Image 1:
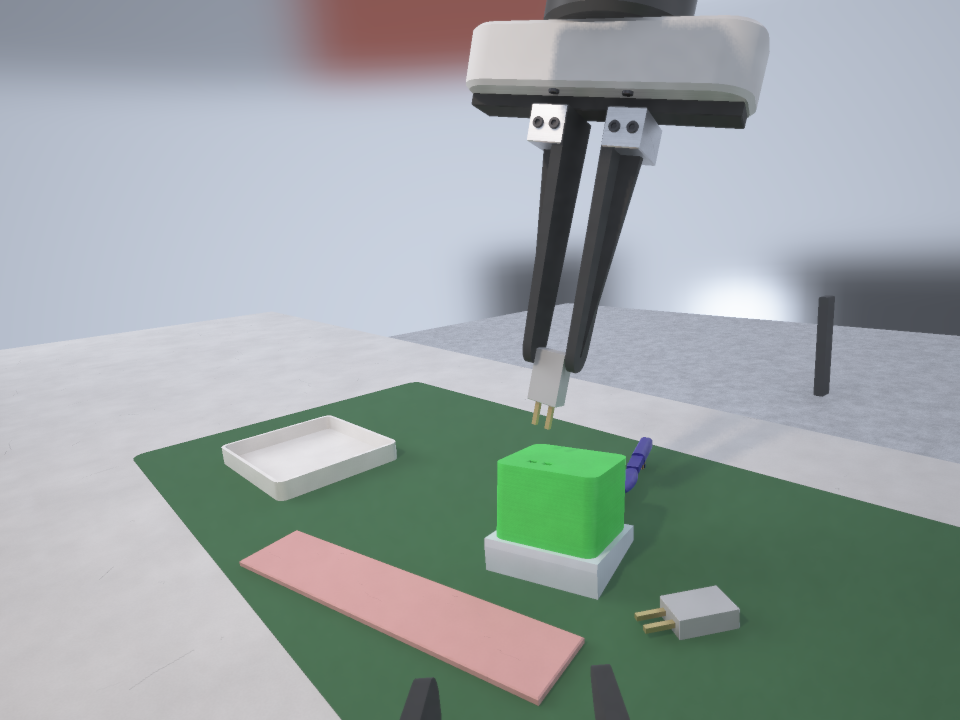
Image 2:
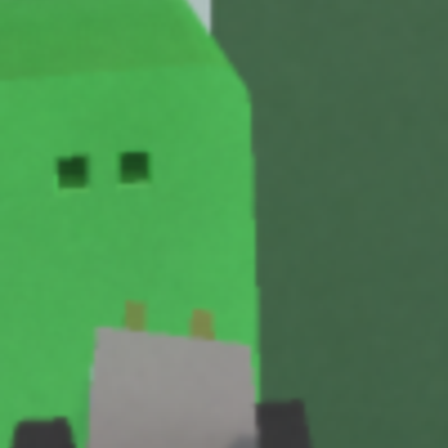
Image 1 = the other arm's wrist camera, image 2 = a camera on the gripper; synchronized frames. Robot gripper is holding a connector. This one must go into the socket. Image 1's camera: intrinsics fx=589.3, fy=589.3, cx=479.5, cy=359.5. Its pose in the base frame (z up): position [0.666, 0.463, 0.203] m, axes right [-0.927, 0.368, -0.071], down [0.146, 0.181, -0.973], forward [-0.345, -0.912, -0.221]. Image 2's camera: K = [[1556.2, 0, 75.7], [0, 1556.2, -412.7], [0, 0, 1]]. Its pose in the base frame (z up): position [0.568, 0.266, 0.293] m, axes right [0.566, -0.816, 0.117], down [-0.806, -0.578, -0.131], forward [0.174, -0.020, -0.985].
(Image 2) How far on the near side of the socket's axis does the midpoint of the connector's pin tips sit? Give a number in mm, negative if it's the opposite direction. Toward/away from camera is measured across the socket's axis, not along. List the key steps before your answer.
Image 2: tip at (168, 315), socket at (103, 171)
Image 1: tip at (541, 426), socket at (540, 462)
Let g be the gap along the axis, d the offset away from image 2's camera, and s the offset to the right in image 2
s ≈ 1.4 mm
In image 2 it looks 17.8 mm out along the axis: 0.4 g + 0.92 d - 0.01 s = 17.8
In image 1 it looks 18.4 mm out along the axis: 0.97 g + 0.25 d + 0.03 s = 18.4
Solving: g = 15.7 mm, d = 12.5 mm
=> -12.5

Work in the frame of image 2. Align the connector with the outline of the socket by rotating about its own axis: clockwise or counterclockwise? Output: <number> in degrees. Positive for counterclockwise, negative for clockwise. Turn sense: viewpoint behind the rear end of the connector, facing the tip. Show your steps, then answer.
Across its tip, its midline runs from (124, 310) to (211, 320)
Matched to the socket, that would run from (124, 316) to (211, 315)
So it's rolled about 8° clockwise
=> 8

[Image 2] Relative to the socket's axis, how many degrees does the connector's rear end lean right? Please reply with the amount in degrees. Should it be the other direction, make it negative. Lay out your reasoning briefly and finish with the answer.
Tip at (168, 315)
20 mm back along its center line: (169, 409)
If it were straight, that would be at (202, 407)
The difference has a component of 31.3 px left
At about 9.43 px/mm, that's 31.3 / 9.43 = 3.3 mm
Its rear end leans asin(3.3 / 20) = 9° that way, so its tip points right
=> -9

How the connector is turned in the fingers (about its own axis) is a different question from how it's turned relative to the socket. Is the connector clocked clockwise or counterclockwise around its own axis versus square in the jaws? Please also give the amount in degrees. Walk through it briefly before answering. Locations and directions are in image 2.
Across its tip, its midline runs from (124, 310) to (211, 320)
Square in the fingers, that would run from (124, 319) to (211, 312)
So it's rolled about 12° clockwise
=> 12 degrees clockwise
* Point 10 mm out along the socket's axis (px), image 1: (540, 442)
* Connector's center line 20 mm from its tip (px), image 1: (548, 389)
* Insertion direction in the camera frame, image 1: [-0.01, 1.00, 0.09]
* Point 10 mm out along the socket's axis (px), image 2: (115, 204)
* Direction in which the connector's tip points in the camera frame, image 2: [0.05, -0.03, 1.00]
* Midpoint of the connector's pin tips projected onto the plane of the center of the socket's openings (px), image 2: (145, 256)
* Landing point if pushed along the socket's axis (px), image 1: (540, 456)
